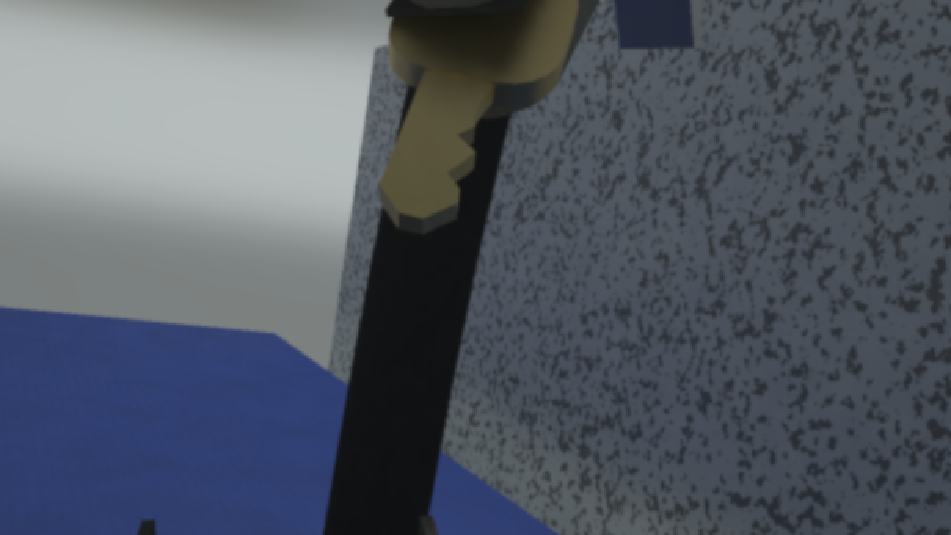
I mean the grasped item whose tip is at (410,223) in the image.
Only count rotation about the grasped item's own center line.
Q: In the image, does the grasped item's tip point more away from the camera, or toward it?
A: toward

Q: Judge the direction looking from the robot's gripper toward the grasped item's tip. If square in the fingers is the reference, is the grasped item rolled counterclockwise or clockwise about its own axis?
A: counterclockwise
